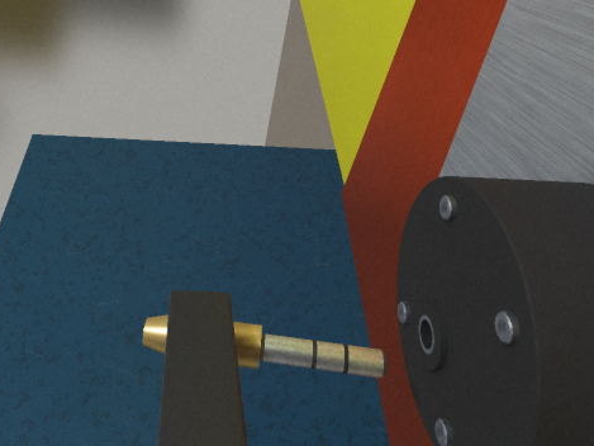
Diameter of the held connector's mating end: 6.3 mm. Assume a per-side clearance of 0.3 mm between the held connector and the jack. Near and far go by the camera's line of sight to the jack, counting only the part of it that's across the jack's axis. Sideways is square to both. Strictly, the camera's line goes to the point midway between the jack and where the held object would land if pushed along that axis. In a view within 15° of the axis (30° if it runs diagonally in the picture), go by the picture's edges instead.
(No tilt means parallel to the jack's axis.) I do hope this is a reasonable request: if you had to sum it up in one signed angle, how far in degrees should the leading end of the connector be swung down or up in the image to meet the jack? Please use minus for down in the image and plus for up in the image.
+5.2°
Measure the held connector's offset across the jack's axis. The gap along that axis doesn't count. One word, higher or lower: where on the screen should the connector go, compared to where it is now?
higher
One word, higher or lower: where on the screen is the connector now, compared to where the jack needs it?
lower
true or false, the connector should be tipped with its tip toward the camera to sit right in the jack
false
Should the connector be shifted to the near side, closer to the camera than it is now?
No
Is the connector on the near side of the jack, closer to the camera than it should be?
Yes
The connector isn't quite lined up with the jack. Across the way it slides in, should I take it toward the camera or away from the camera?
away
